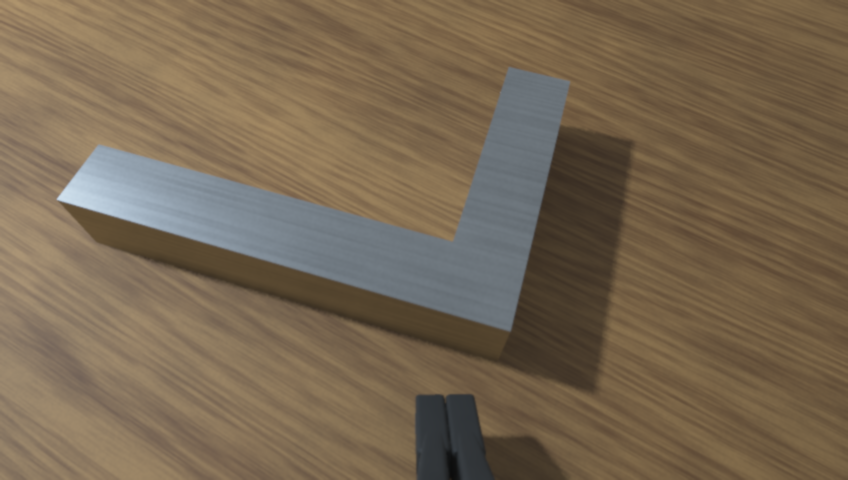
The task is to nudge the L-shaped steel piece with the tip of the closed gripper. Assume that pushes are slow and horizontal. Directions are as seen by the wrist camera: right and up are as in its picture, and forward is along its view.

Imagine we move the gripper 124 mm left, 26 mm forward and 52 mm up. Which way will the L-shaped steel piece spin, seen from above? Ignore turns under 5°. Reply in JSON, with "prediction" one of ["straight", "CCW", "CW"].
{"prediction": "straight"}
